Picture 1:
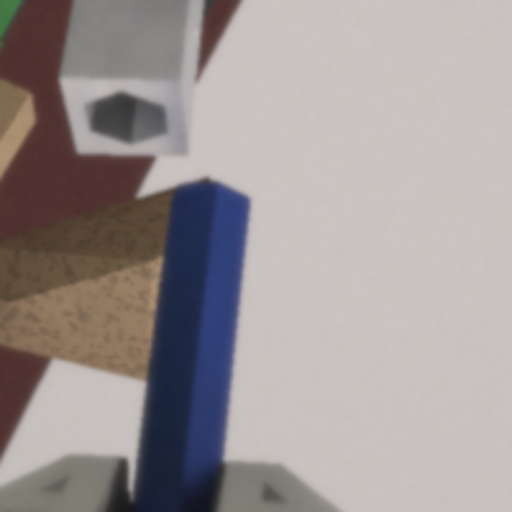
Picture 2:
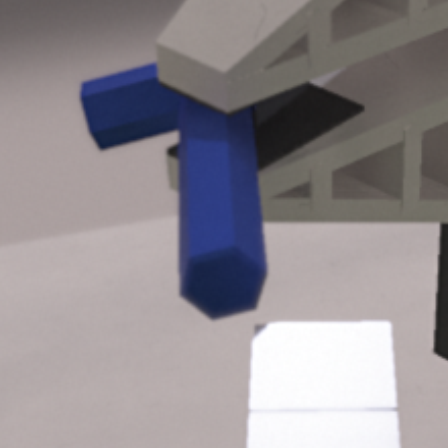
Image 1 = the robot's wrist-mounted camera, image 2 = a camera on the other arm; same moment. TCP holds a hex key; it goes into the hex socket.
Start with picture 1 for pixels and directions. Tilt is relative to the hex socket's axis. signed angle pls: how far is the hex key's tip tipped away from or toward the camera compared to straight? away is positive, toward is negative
-5°
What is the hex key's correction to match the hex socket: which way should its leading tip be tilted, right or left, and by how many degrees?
Left, 3 degrees
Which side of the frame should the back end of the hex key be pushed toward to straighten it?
Right
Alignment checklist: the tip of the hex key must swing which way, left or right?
left
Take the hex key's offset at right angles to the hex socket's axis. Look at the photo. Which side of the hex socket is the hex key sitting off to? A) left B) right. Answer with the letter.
B
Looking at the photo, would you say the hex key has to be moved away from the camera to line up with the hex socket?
No
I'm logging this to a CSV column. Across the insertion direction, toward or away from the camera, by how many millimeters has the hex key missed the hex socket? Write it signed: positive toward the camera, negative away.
-7.3
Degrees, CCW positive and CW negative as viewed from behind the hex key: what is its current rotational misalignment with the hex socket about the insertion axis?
-13°
